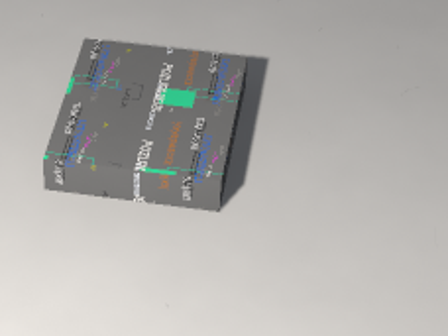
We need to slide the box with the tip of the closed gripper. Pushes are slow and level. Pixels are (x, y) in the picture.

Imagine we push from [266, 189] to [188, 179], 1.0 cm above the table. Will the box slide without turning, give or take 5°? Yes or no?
No
